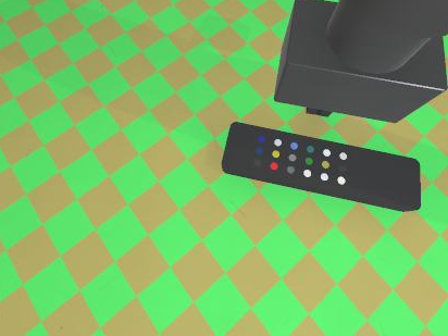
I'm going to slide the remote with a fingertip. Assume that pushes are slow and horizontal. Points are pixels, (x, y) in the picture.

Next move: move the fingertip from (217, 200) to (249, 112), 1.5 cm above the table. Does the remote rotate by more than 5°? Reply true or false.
true
